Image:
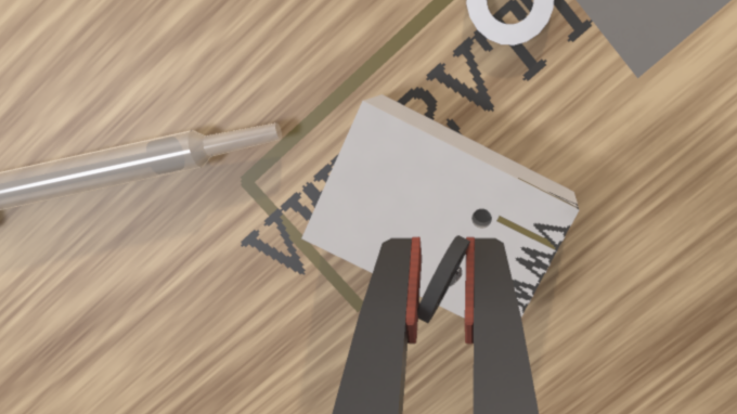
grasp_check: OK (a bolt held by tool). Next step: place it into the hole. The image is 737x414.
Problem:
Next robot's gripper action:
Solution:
Swing the bolt's tail end 10 degrees toward the bottom of the picture, pivoting on its leading end. Move the bolt 0.3 cm to the right and 0.1 cm toward the top of the picture. Then slide it straight in.
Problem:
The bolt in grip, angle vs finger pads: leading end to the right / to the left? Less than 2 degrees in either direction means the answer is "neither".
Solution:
right
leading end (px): (451, 272)
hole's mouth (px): (481, 218)
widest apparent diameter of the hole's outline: 20 px
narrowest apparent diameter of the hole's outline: 20 px
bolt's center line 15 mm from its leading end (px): (442, 279)
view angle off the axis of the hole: 12 degrees
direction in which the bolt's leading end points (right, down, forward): [0.06, -0.09, 0.99]
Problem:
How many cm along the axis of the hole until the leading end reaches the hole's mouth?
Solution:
Hard to tell when looking along the axis: roughly 4.3 to 6.4 cm. A look from the side would settle it.
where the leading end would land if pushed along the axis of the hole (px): (469, 221)
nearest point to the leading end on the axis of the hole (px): (467, 268)
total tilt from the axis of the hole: 10 degrees
